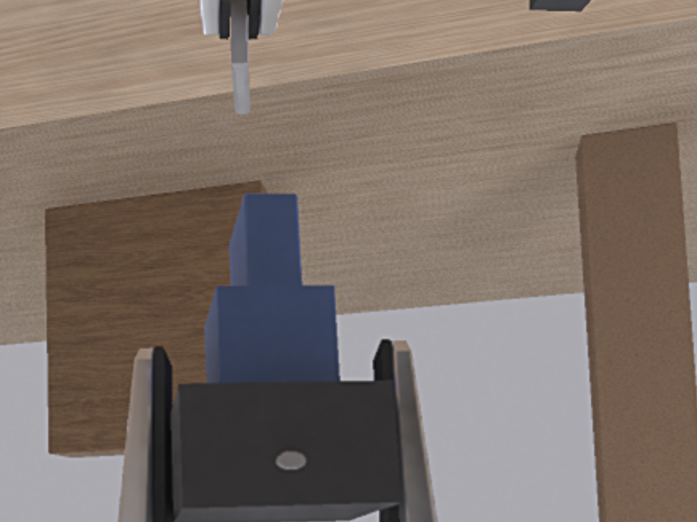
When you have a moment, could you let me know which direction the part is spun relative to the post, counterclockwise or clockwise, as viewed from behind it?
Clockwise
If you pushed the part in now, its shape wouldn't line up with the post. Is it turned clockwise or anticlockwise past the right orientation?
It's turned clockwise past it.
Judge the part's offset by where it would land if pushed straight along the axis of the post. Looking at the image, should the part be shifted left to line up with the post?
Yes
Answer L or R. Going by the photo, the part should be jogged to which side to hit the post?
L
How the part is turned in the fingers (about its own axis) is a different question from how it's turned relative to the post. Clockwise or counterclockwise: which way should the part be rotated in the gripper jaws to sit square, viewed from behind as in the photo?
Counterclockwise
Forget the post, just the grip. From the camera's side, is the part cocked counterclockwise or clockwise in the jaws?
clockwise
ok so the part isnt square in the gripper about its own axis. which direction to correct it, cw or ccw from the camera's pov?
ccw
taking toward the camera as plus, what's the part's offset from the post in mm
+4.6 mm
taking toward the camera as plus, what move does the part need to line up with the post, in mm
-4.6 mm
